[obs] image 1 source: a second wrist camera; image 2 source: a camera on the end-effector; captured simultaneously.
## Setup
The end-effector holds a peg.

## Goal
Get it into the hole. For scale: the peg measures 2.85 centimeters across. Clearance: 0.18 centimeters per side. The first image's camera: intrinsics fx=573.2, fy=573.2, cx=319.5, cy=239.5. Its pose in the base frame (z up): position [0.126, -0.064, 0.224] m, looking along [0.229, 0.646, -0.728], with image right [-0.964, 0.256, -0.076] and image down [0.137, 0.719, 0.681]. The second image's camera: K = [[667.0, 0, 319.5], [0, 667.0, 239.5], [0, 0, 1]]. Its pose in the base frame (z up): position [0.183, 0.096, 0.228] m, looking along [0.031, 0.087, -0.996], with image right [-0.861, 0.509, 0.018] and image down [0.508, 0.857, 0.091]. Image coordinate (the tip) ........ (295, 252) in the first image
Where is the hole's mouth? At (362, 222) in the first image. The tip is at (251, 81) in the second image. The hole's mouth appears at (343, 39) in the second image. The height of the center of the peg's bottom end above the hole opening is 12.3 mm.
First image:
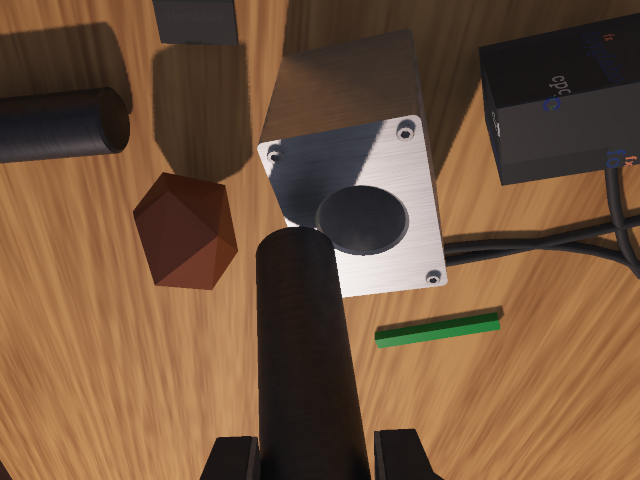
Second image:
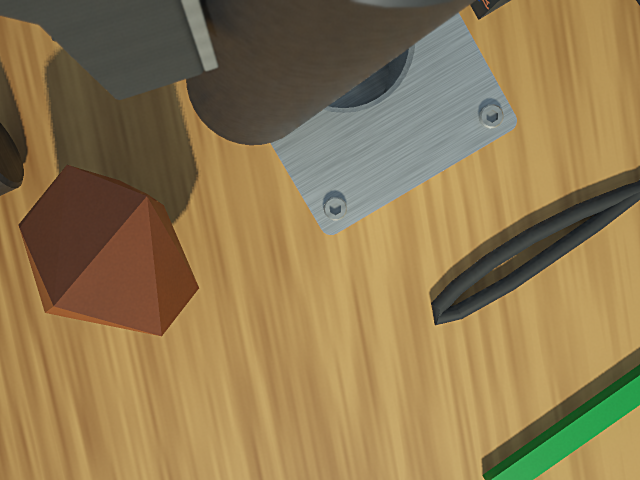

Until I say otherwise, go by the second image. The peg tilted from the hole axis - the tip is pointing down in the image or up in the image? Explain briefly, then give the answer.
Tip at (251, 81)
50 mm back along its center line: (279, 21)
If it were straight, that would be at (222, 31)
The difference has a component of 11.4 px up in the image
At about 6.94 px/mm, that's 11.4 / 6.94 = 1.6 mm
Its rear end leans asin(1.6 / 50) = 2° that way, so its tip points down in the image
=> Down
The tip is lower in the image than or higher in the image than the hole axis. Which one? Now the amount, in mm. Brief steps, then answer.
Tip at (251, 81), hole at (343, 39)
Gap along the axis ≈ 12.3 mm
Pushed straight in, it lands at (255, 88)
Its miss has a component of 49.3 px down in the image
Scale that way ≈ 4.25 px/mm
Offset = 49.3 / 4.25 = 11.6 mm
=> Lower, 11.6 mm
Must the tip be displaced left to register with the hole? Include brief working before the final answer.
Tip at (251, 81), hole at (343, 39)
Gap along the axis ≈ 12.3 mm
Pushed straight in, it lands at (255, 88)
Its miss has a component of 88.2 px left
Scale that way ≈ 4.17 px/mm
Offset = 88.2 / 4.17 = 21.2 mm
=> No
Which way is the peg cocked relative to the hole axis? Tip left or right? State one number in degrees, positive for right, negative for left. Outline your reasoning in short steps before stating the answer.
Tip at (251, 81)
50 mm back along its center line: (279, 21)
If it were straight, that would be at (222, 31)
The difference has a component of 56.5 px right
At about 6.78 px/mm, that's 56.5 / 6.78 = 8.3 mm
Its rear end leans asin(8.3 / 50) = 10° that way, so its tip points left
=> -10
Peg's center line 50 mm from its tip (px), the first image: (305, 371)
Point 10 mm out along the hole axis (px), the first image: (361, 240)
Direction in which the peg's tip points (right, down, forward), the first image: [-0.09, -0.69, 0.72]
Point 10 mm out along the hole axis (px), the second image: (346, 30)
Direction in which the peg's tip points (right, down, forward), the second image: [-0.18, -0.06, 0.98]
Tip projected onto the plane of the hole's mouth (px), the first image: (298, 230)
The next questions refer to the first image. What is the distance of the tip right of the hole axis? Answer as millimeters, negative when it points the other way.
-23.1
